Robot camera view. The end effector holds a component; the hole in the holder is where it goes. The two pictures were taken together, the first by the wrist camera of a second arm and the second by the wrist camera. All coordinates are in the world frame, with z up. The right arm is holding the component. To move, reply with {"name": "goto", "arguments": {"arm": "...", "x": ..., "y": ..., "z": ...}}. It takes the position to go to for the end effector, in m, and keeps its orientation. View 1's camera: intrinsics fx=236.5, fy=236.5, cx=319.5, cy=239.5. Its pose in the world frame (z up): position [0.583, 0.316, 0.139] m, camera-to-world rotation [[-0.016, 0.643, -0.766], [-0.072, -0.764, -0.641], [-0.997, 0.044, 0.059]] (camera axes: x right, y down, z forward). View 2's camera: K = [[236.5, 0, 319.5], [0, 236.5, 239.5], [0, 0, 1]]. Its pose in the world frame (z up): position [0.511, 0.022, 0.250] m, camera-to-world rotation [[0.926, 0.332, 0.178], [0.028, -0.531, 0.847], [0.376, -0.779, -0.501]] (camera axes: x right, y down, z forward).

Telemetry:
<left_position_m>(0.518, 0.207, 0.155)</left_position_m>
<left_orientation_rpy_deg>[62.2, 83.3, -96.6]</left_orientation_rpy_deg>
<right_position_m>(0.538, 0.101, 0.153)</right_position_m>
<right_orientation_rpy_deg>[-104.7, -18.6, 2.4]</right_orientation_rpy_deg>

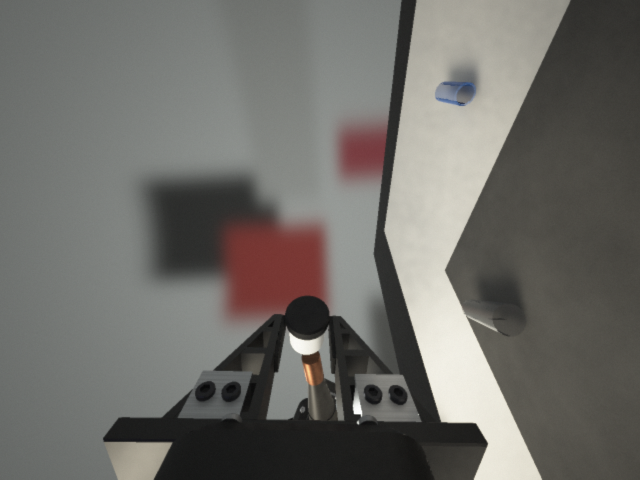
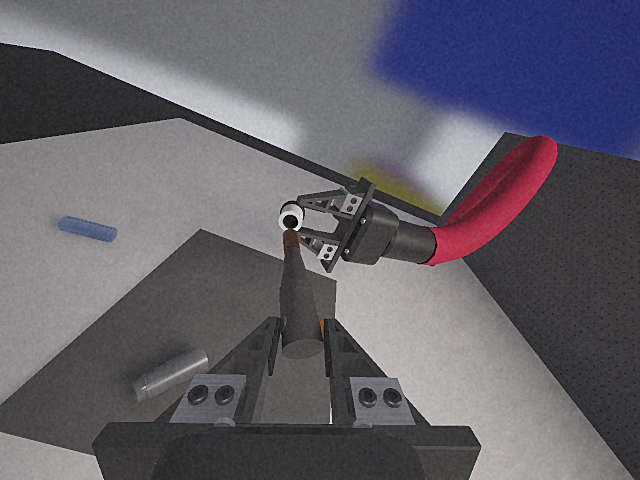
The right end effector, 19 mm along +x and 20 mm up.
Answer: {"name": "goto", "arguments": {"arm": "right", "x": 0.557, "y": 0.101, "z": 0.173}}
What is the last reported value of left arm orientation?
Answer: [62.2, 83.3, -96.6]
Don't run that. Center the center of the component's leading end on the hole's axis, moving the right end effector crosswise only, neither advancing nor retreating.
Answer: {"name": "goto", "arguments": {"arm": "right", "x": 0.536, "y": 0.101, "z": 0.155}}
